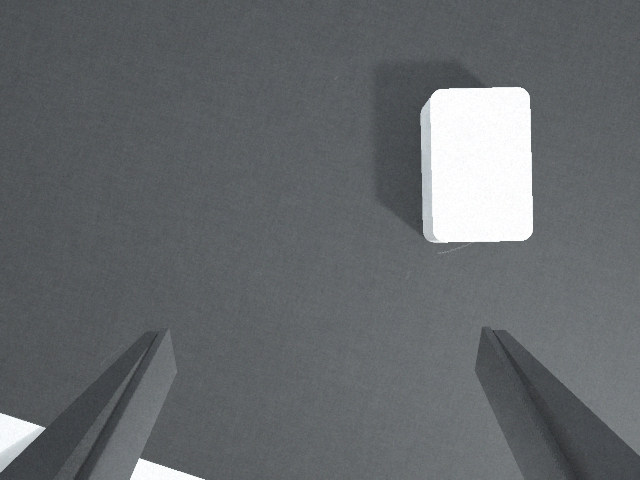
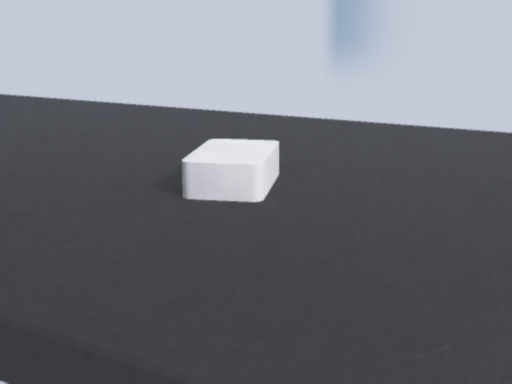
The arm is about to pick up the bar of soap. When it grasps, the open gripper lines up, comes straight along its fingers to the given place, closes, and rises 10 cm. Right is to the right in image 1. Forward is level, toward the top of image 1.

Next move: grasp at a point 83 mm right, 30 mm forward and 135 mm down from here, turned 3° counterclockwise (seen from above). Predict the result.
The fingers miss it, and close on air.
